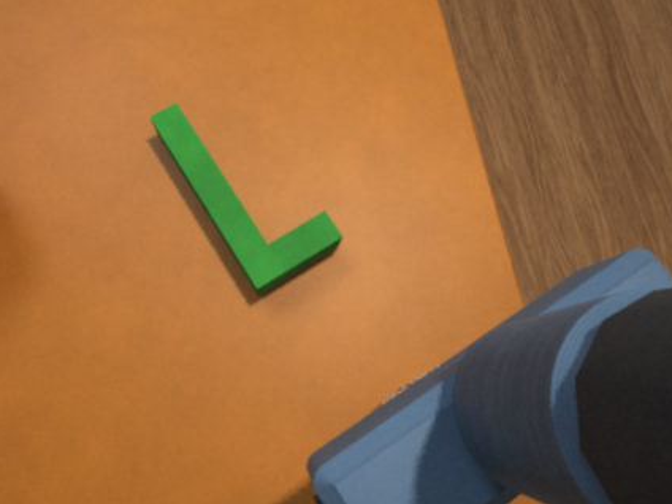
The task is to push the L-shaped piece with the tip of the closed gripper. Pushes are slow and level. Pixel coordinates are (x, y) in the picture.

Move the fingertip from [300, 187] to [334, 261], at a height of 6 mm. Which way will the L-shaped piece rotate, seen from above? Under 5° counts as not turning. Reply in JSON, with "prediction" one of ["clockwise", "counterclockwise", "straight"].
{"prediction": "clockwise"}

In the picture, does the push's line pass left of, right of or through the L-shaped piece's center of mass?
Right of it

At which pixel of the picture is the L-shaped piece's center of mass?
[237, 209]
